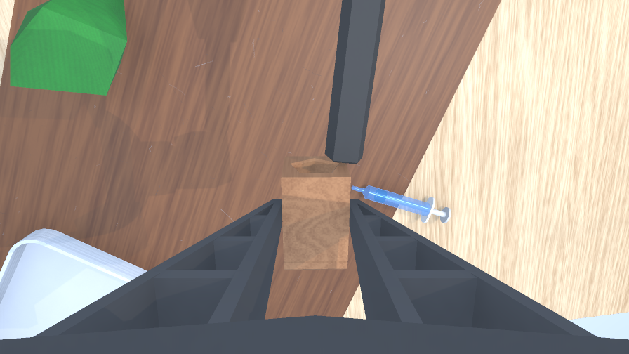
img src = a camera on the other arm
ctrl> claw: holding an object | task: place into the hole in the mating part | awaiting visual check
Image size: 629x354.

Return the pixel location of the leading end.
(343, 158)
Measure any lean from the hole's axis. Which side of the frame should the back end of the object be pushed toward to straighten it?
Left
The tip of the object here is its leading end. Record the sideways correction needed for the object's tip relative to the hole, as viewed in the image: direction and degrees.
Right, 6°
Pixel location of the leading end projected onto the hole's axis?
(315, 159)
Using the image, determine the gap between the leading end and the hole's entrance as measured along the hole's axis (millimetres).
2
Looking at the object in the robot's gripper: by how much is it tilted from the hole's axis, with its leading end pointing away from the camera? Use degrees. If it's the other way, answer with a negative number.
-2
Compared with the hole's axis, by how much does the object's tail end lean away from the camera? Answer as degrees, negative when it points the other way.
2
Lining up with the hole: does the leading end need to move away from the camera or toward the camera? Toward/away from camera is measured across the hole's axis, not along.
Toward
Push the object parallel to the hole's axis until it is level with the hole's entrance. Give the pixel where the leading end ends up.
(343, 164)
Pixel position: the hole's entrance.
(315, 165)
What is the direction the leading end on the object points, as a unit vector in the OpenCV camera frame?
[-0.10, 0.94, 0.32]
